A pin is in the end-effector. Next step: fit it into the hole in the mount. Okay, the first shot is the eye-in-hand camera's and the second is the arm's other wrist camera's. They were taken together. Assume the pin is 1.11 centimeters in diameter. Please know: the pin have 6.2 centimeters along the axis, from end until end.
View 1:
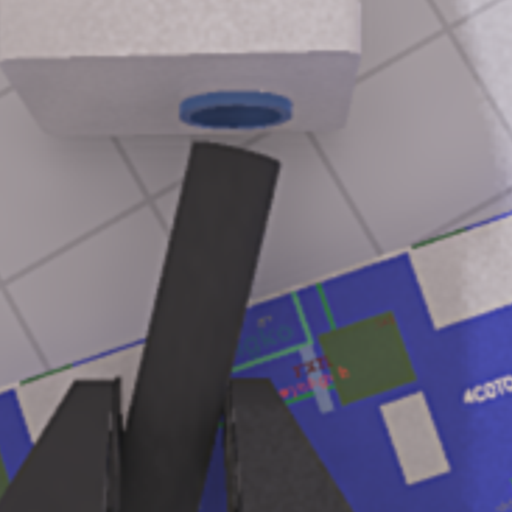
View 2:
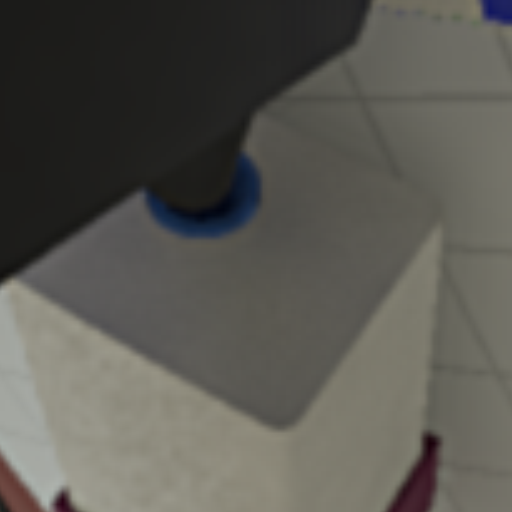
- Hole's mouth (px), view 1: (235, 117)
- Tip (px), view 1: (236, 153)
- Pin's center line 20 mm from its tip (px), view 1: (198, 315)
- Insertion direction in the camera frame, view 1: [0.00, -1.00, 0.08]
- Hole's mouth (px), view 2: (202, 183)
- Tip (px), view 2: (183, 169)
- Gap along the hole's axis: 5 mm
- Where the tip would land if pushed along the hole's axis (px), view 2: (186, 199)
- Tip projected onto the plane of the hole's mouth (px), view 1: (236, 111)

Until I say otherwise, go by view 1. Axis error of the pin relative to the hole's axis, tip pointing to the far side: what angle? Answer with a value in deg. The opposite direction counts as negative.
-5

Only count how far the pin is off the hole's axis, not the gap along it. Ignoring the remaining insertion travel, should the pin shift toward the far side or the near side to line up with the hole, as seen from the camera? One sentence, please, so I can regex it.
It should shift toward the far side.

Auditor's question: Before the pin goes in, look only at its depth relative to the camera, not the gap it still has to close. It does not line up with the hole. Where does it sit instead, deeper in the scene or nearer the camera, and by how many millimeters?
Nearer the camera, 3 mm

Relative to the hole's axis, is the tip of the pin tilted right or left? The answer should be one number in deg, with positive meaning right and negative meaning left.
14

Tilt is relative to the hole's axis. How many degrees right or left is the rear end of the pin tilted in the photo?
14° left.

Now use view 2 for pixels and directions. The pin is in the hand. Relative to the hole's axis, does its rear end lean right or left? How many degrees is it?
Right, 14°

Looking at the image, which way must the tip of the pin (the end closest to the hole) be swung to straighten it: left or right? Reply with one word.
right
